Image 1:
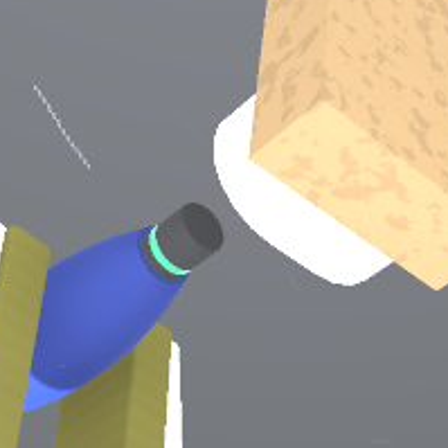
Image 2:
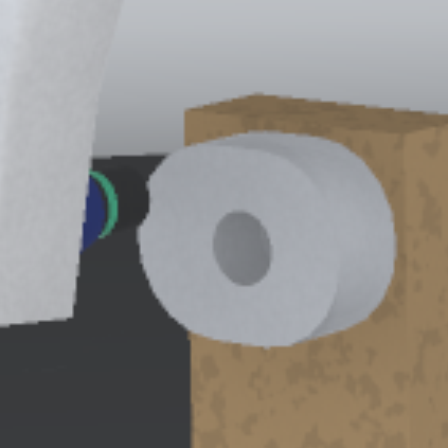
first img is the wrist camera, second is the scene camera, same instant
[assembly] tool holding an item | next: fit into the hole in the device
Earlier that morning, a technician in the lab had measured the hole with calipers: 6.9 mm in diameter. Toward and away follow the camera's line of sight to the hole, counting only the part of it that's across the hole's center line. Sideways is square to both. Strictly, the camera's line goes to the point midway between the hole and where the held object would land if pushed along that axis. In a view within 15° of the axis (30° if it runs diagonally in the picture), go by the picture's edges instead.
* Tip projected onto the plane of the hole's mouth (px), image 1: (243, 195)
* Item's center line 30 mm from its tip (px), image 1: (38, 347)
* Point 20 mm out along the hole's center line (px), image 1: (186, 286)
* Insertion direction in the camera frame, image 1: [0.66, -0.49, -0.57]
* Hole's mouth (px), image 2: (242, 248)
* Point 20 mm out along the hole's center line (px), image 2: (91, 288)
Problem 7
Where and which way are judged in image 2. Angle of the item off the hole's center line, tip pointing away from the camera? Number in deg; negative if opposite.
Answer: -1.6
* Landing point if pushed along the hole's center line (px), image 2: (174, 185)
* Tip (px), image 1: (203, 226)
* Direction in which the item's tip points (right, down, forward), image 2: [0.55, -0.10, 0.83]
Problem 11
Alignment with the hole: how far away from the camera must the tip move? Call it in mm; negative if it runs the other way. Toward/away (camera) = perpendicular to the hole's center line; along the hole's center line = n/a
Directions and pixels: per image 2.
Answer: -6
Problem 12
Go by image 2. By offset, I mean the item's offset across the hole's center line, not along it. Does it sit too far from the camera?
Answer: Yes.
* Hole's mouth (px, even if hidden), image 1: (301, 200)
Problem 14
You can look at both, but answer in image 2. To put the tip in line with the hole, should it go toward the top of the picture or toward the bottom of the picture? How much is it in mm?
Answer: Down, 7 mm
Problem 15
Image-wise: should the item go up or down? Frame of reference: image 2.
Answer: Down
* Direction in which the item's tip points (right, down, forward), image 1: [0.68, -0.48, -0.55]
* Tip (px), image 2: (126, 196)
